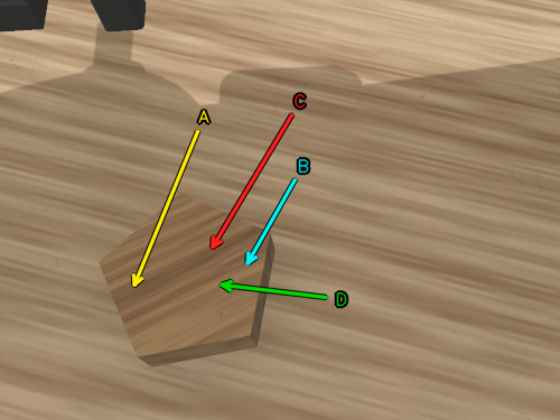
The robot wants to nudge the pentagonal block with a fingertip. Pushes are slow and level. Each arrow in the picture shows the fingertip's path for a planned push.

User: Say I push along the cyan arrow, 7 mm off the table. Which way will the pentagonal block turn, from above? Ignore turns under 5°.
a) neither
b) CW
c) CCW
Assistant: b
